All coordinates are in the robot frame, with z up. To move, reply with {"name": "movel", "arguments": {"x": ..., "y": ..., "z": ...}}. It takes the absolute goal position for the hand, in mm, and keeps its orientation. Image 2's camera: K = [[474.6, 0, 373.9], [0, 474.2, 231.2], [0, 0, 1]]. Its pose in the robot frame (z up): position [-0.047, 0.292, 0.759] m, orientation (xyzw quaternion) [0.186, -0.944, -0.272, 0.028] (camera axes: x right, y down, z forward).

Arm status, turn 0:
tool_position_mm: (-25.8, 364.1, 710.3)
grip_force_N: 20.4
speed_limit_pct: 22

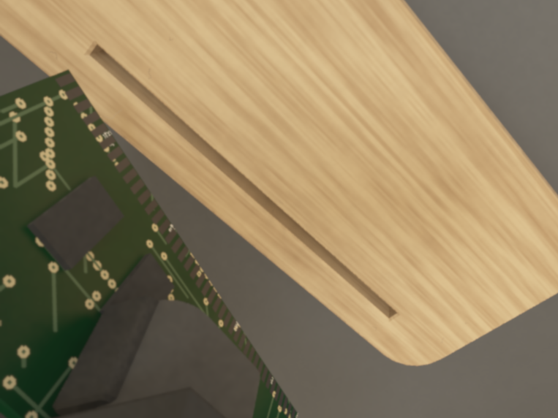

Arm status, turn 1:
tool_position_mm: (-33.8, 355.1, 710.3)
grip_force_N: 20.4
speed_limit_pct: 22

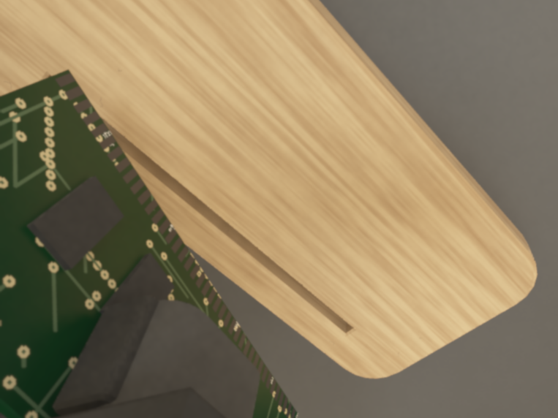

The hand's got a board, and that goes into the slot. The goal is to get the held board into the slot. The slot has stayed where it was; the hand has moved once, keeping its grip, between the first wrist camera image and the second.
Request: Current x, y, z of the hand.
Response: (-33.8, 355.1, 710.3)
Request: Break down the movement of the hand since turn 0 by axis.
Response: (-8.0, -9.0, 0.0)
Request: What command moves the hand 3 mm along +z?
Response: {"name": "movel", "arguments": {"x": -33.8, "y": 355.1, "z": 713.3}}
